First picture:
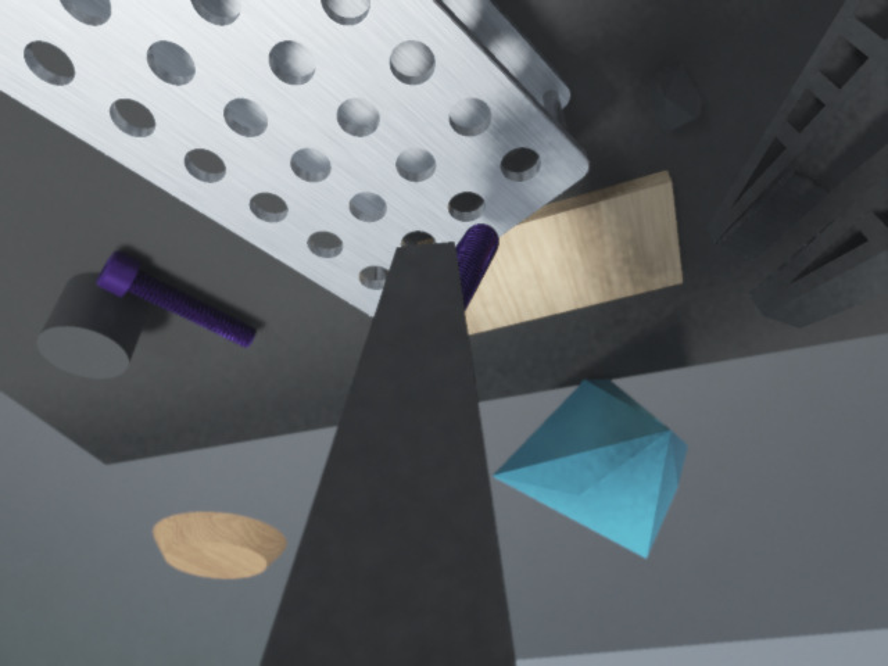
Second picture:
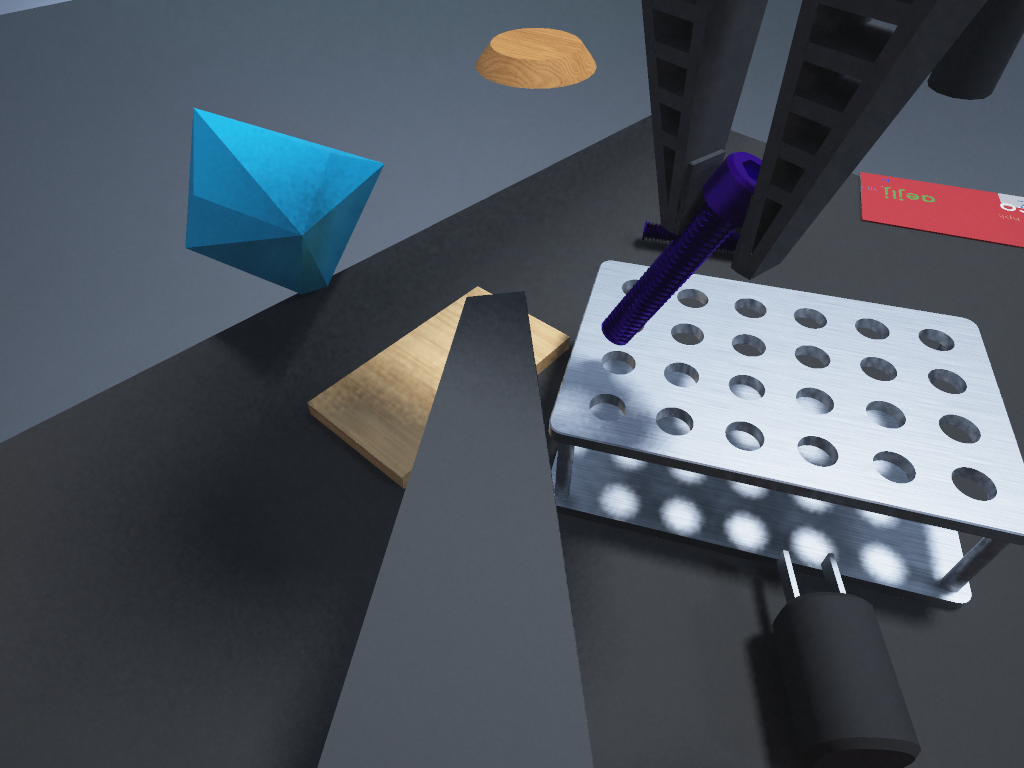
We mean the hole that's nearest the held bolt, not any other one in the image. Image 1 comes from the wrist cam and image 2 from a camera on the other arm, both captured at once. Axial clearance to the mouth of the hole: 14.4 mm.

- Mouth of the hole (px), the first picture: [466, 207]
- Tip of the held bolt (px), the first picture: [482, 240]
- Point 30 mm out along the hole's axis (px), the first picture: [470, 282]
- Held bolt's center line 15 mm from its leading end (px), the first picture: [469, 261]
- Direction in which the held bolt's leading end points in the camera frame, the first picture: [0.26, -0.48, 0.84]
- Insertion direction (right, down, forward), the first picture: [-0.01, -0.76, 0.65]
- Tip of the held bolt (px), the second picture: [614, 332]
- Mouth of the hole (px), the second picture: [618, 362]
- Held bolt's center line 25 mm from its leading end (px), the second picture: [663, 278]
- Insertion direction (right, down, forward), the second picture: [0.00, 0.70, 0.71]
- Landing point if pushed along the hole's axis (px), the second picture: [609, 367]
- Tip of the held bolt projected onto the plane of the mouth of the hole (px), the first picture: [479, 206]
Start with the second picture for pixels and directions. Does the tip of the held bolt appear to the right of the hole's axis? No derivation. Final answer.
No
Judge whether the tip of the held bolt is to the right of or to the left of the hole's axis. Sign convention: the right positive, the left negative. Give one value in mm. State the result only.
-2.5
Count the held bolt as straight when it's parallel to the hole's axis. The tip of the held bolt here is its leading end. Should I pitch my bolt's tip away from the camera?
No.
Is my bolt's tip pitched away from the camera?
Yes.
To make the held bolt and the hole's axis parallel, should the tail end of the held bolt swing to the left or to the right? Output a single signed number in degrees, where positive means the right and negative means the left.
-25
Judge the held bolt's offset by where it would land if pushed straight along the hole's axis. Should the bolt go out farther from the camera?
Yes
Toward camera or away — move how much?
2.6 mm away from the camera.
